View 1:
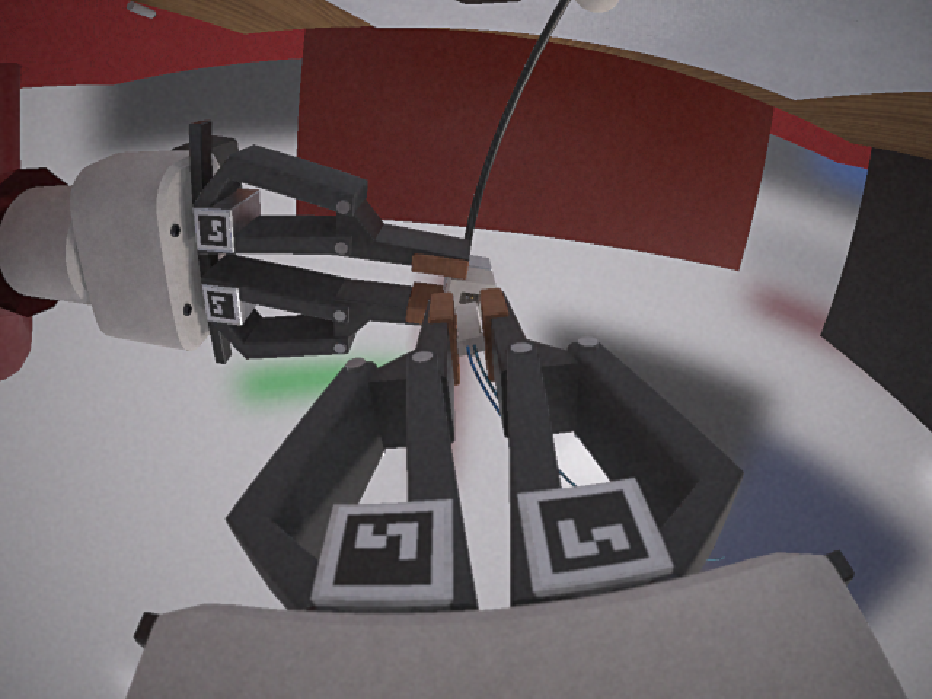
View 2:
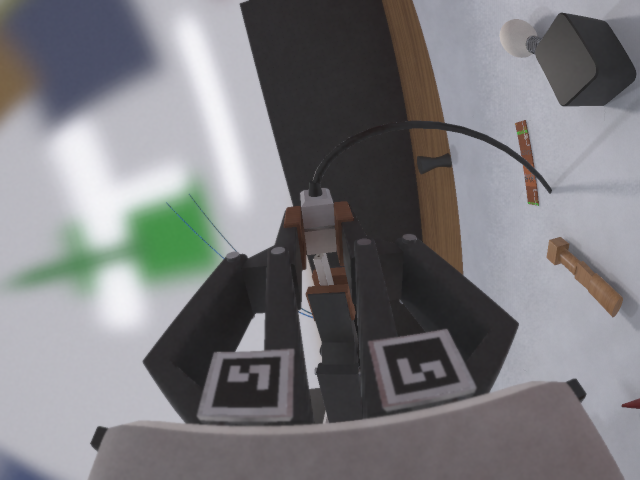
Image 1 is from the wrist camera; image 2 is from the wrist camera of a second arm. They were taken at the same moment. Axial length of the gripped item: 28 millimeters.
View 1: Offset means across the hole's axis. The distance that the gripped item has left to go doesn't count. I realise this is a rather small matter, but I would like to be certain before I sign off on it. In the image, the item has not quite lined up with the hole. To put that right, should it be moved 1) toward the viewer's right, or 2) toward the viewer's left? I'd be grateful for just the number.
1
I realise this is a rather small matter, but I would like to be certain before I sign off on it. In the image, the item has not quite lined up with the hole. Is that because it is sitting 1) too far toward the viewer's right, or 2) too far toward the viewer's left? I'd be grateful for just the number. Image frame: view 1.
2
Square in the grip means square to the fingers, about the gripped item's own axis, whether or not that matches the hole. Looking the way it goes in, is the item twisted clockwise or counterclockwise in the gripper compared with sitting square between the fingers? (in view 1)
It's twisted counterclockwise in the gripper.
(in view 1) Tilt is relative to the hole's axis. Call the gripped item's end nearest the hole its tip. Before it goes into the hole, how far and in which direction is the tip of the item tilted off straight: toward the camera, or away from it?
8° away from the camera
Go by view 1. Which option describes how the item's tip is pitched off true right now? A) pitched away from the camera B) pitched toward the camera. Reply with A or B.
A
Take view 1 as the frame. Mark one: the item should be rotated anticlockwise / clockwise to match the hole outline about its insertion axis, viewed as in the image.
clockwise
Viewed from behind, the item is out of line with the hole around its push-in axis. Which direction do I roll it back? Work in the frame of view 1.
Clockwise
